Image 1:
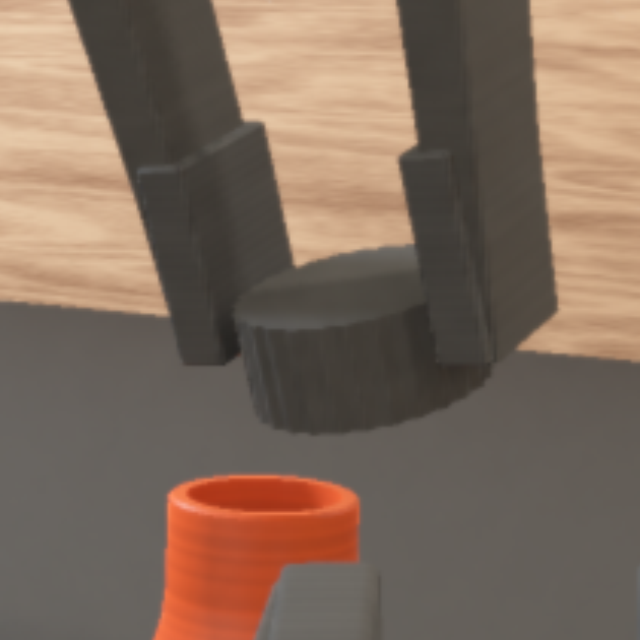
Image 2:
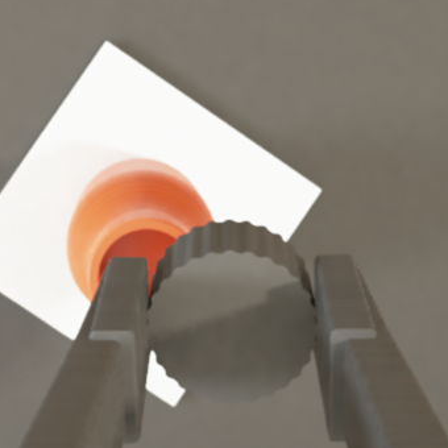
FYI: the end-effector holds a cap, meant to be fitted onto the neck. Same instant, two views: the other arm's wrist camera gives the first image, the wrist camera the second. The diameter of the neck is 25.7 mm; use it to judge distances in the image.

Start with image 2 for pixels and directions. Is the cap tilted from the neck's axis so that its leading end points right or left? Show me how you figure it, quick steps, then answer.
Leading end at [230, 292]
10 mm back along its center line: [231, 318]
If it were straight, that would be at [237, 304]
The difference has a component of 5.5 px left
At about 5.26 px/mm, that's 5.5 / 5.26 = 1.0 mm
Its rear end leans asin(1.0 / 10) = 6° that way, so its leading end points right
Answer: right
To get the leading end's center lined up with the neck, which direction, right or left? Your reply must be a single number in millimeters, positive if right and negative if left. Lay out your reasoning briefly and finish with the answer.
Leading end at [230, 292], neck at [146, 277]
Gap along the axis ≈ 16.8 mm
Pushed straight on, it lands at [221, 274]
Its miss has a component of 75.4 px right
Scale that way ≈ 4.58 px/mm
Offset = 75.4 / 4.58 = 16.5 mm
Answer: -16.5
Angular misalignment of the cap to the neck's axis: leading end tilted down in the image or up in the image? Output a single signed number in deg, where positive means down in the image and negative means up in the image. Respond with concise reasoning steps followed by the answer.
Leading end at [230, 292]
10 mm back along its center line: [231, 318]
If it were straight, that would be at [237, 304]
The difference has a component of 14.0 px down in the image
At about 5.27 px/mm, that's 14.0 / 5.27 = 2.7 mm
Its rear end leans asin(2.7 / 10) = 16° that way, so its leading end points up in the image
Answer: -16
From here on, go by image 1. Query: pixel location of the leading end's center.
[374, 385]
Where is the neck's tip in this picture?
[264, 494]
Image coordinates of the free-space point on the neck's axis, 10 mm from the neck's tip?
[267, 421]
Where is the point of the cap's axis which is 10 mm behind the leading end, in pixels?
[359, 314]
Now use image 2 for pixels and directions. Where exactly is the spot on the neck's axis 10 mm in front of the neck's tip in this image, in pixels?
[147, 287]
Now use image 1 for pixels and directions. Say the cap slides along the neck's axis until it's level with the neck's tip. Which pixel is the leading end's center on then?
[369, 512]
